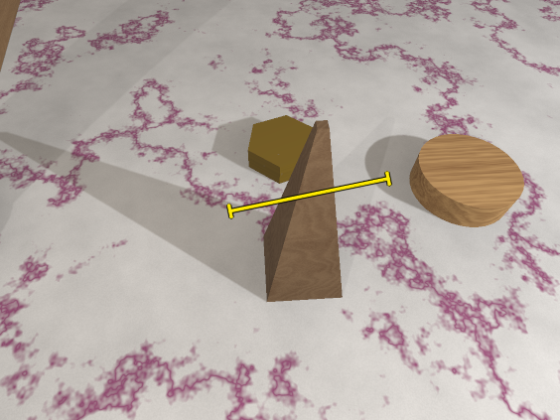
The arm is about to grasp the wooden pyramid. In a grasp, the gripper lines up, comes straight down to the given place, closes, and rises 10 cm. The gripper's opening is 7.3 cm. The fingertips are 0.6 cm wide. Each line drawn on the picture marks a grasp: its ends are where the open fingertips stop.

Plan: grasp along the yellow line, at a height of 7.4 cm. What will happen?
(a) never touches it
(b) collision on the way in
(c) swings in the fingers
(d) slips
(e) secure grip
e
